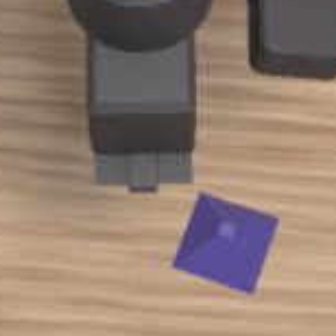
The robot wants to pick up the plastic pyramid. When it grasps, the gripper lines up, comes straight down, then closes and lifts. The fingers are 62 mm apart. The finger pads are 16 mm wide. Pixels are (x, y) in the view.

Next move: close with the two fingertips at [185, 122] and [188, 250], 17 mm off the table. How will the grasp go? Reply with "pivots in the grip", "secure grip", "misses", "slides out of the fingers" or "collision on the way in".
misses
